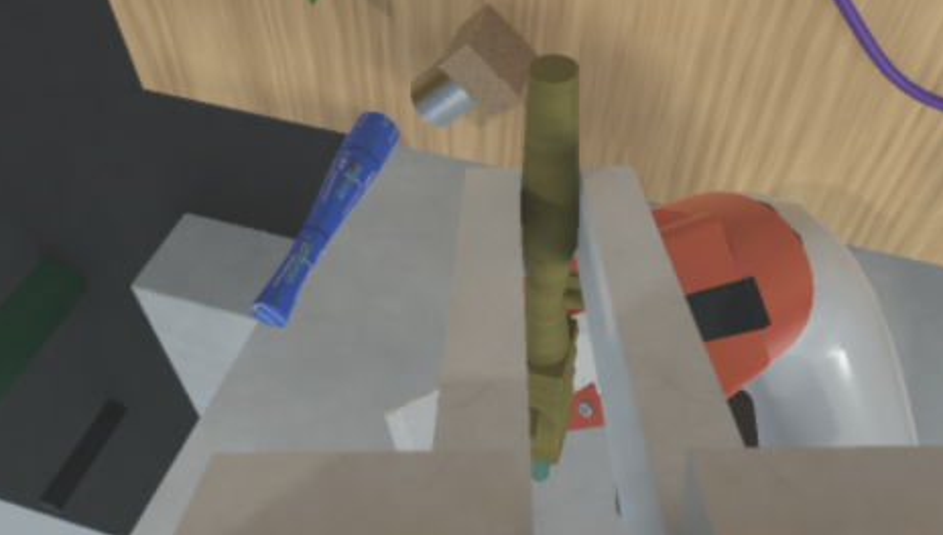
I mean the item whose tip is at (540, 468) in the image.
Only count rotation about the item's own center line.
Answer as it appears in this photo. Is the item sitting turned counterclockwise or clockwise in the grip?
clockwise

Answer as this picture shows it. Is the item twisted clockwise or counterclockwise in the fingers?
clockwise

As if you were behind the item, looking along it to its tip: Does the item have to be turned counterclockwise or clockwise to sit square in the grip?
counterclockwise

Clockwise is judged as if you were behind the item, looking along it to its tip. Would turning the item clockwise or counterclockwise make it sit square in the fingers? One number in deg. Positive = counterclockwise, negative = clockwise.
16
